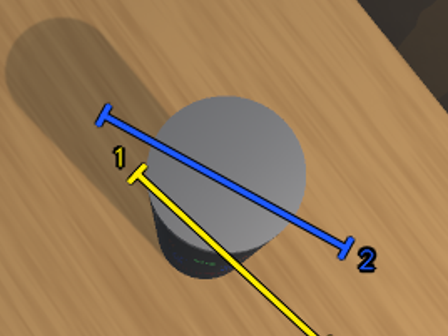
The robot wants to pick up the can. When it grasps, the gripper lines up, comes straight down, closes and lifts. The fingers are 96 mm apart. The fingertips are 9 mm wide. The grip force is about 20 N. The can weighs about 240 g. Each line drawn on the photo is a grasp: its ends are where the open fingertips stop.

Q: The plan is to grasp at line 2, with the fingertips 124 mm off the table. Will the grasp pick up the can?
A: Yes.
